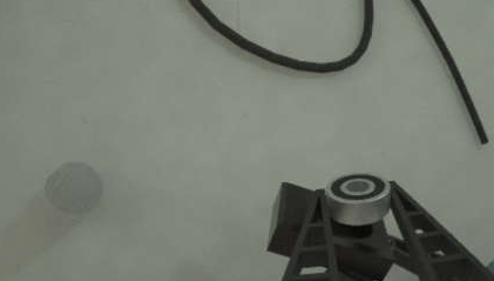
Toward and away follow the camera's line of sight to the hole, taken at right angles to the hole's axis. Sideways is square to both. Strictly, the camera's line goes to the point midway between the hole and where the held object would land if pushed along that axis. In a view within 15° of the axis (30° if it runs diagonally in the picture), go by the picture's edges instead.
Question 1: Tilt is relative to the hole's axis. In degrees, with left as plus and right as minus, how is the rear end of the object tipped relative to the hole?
+24°
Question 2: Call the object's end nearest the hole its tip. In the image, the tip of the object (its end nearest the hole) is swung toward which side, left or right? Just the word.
right
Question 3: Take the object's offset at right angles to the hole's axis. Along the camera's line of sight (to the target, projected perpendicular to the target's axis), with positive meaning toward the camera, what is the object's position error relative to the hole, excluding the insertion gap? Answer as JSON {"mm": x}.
{"mm": 6.1}
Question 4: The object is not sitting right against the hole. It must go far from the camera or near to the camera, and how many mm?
Far from the camera, by 6.1 mm.
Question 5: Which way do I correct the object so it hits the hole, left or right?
left
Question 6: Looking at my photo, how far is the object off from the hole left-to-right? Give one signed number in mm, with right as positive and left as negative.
+3.0 mm
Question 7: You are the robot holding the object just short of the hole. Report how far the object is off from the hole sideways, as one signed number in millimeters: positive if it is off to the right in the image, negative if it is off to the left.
+3.0 mm
